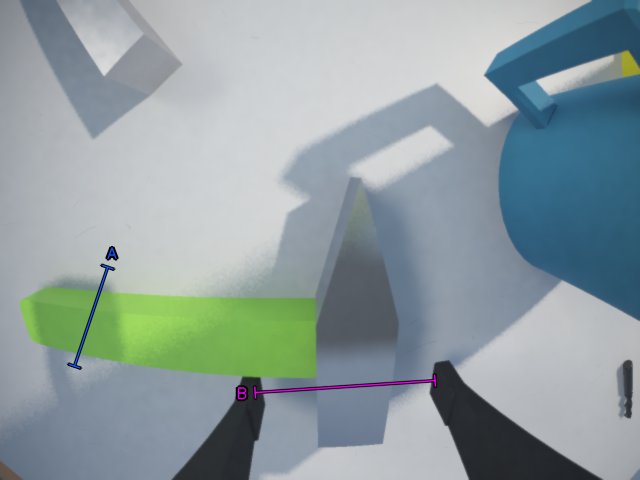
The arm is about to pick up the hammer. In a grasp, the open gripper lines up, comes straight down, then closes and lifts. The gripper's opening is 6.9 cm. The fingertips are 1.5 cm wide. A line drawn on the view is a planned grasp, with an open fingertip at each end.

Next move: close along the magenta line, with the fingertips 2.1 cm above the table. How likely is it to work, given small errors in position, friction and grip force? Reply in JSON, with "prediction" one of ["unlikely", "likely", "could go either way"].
{"prediction": "likely"}

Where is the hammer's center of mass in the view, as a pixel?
(331, 348)
